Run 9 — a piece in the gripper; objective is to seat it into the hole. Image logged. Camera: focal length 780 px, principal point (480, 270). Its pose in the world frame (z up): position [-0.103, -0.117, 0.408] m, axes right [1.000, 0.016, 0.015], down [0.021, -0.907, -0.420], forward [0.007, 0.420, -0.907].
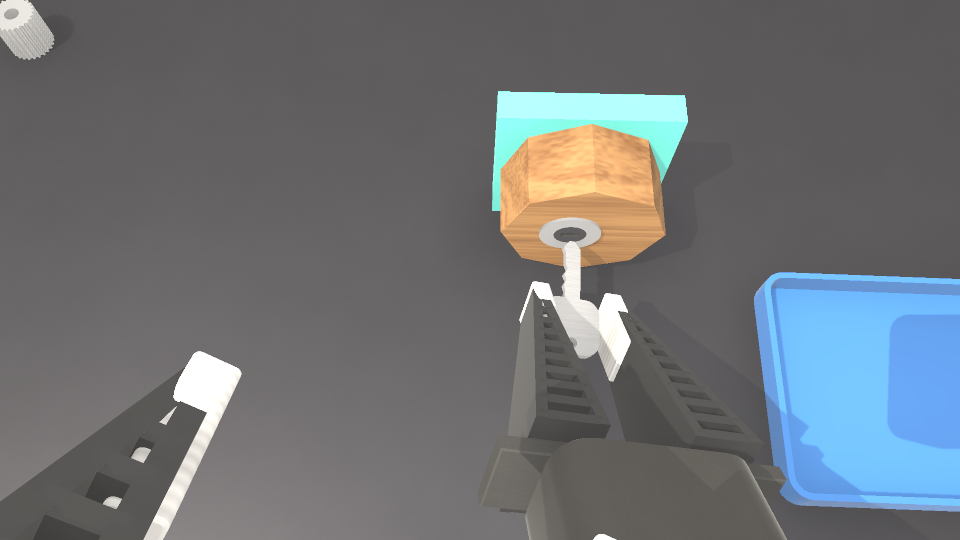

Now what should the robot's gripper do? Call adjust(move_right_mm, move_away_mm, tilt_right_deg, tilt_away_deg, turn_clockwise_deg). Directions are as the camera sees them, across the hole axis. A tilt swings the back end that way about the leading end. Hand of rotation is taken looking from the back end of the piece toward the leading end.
adjust(-0.3, -1.6, 2, -1, -15)
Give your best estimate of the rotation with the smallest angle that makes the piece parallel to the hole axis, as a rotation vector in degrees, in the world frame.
[-1, 0, 2]
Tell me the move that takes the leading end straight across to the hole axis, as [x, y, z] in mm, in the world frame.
[-0.6, 0.0, 1.6]
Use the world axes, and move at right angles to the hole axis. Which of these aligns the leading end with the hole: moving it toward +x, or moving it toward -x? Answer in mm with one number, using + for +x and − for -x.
-0.6
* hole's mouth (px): (569, 234)
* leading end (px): (571, 242)
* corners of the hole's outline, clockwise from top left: (560, 232), (580, 233), (578, 236), (559, 236)
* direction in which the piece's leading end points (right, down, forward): [0.06, -0.91, 0.40]
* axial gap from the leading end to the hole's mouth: 2.6 mm
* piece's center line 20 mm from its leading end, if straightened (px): (572, 289)
